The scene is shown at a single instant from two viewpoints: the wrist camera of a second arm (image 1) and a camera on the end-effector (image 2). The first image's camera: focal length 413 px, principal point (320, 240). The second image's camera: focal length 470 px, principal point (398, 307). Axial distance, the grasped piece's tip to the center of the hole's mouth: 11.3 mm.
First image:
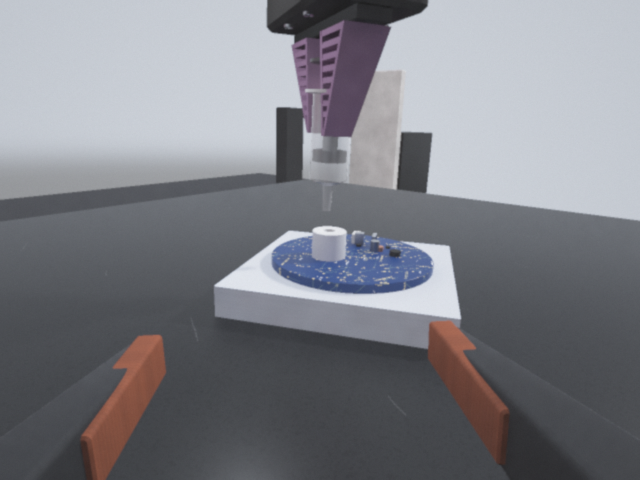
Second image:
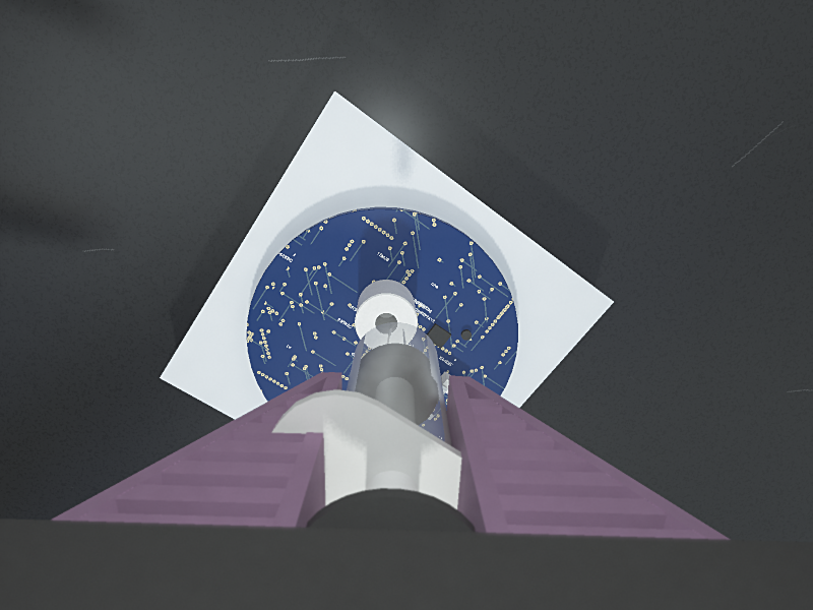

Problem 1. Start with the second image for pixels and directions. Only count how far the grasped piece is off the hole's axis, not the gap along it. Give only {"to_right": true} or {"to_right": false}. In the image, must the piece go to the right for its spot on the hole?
{"to_right": false}
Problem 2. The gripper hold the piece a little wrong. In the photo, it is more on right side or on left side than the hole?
Right side
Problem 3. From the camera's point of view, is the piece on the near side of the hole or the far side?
The near side.
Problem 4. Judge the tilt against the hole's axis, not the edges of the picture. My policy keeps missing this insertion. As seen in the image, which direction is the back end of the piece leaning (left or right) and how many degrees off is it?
Left, 2 degrees
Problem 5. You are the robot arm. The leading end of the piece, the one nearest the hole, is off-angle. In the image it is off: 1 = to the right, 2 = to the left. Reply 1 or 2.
1
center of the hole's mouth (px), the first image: (329, 230)
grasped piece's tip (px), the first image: (326, 210)
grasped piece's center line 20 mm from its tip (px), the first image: (328, 175)
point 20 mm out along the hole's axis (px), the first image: (330, 195)
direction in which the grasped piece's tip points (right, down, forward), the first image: [-0.05, 0.95, 0.30]
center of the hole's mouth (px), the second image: (386, 323)
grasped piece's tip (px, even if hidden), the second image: (396, 333)
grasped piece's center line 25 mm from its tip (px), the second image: (395, 375)
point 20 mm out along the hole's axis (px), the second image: (386, 350)
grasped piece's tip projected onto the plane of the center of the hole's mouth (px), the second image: (395, 319)
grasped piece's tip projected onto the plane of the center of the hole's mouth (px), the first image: (325, 229)
